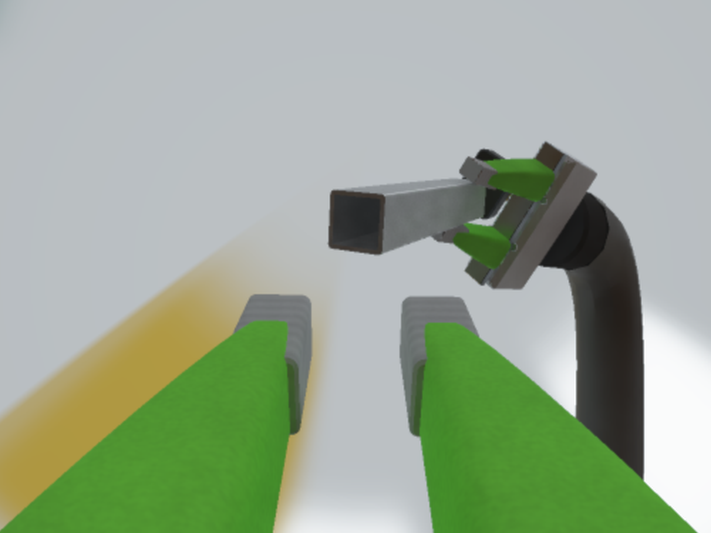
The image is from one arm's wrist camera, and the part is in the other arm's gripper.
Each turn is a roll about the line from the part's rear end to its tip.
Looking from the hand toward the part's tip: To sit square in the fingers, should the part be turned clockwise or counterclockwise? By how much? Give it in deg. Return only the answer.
Counterclockwise, 27 degrees
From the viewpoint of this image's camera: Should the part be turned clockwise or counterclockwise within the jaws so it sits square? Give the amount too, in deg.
Clockwise, 27 degrees
